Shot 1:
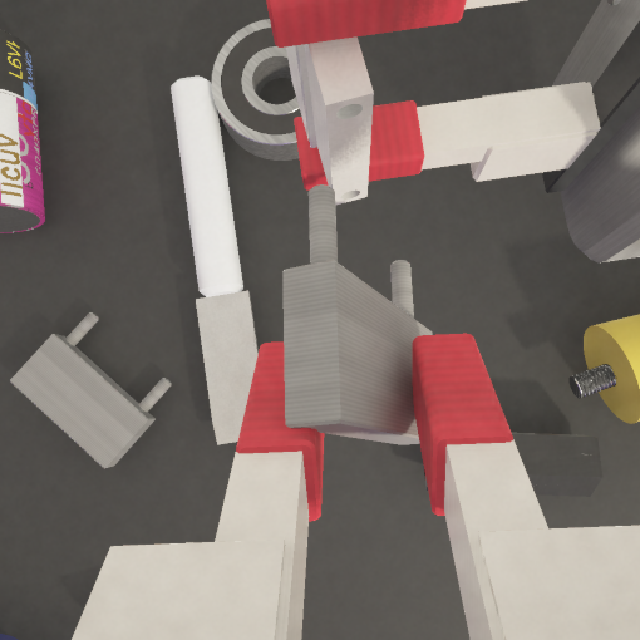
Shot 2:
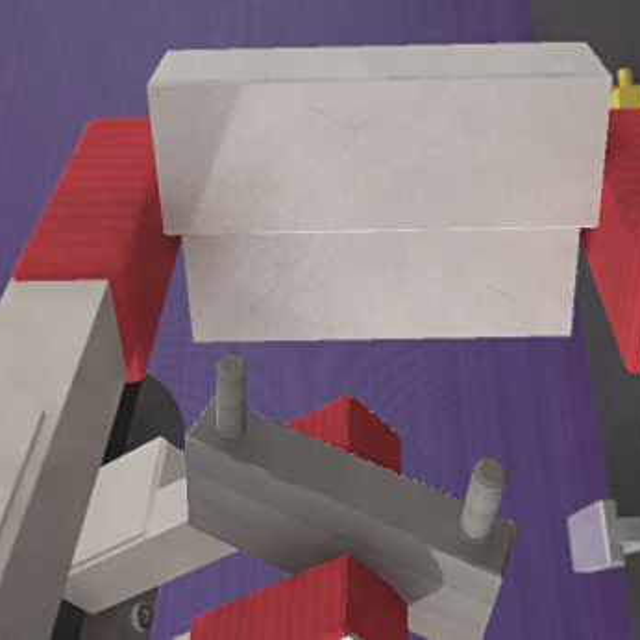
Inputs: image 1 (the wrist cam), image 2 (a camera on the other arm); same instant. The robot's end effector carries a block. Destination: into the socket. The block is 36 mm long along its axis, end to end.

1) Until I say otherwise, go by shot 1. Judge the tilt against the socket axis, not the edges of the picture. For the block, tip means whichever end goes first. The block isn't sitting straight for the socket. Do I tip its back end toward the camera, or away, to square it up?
Away
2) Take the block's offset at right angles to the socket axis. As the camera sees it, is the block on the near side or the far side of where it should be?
the near side
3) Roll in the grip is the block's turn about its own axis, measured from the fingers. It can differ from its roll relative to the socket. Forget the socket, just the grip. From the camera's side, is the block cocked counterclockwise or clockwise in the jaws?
counterclockwise
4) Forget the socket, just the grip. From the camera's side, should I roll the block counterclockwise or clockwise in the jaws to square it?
clockwise
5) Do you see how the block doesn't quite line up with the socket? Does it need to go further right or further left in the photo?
It needs to go further right.
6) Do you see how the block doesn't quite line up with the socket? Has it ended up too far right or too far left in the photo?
It's ended up too far left.
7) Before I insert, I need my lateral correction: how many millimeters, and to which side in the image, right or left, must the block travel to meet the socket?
1 mm, right
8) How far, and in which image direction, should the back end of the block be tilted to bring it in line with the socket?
12° to the right
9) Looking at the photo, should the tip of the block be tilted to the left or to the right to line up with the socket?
To the left.
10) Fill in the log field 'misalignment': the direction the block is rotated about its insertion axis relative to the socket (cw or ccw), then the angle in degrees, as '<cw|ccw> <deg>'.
ccw 23
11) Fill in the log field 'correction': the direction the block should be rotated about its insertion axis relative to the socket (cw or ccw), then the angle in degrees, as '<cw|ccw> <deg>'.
cw 23
